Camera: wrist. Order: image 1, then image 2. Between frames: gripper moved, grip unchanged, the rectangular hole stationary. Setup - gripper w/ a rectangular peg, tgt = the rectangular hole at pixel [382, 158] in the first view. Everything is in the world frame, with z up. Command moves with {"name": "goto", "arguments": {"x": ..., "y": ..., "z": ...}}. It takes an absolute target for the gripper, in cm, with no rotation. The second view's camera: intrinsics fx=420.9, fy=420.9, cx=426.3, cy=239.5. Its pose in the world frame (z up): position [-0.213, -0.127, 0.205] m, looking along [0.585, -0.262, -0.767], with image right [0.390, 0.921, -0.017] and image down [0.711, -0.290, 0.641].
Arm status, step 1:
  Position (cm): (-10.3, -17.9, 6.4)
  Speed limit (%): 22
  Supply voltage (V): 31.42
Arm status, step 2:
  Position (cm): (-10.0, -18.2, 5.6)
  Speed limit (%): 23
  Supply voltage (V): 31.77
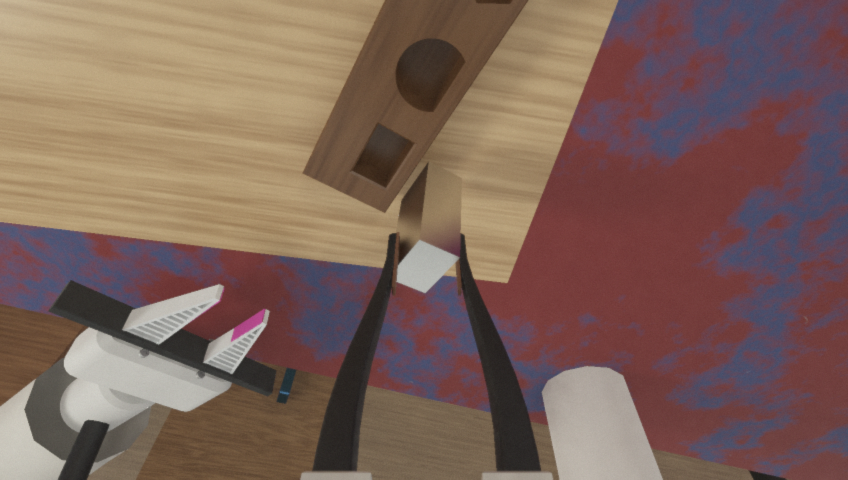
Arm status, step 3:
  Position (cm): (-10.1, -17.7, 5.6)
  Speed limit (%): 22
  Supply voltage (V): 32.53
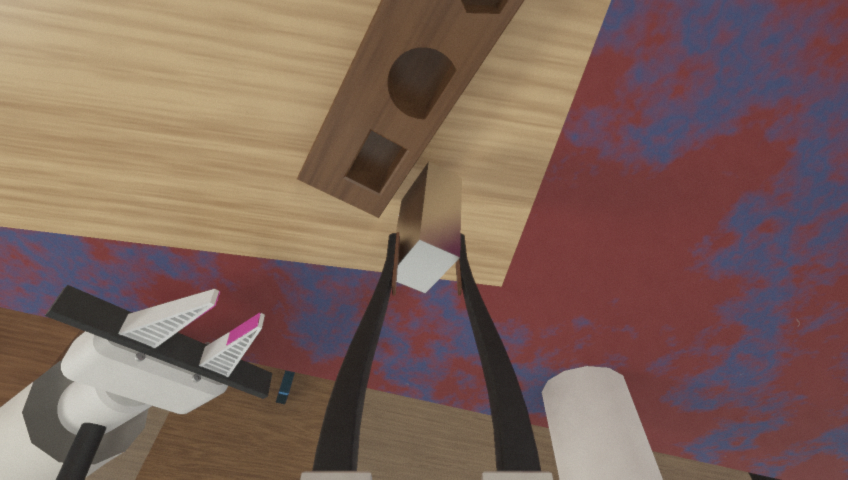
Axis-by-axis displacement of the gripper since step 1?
(0.2, 0.2, -0.8)

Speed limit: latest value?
22%
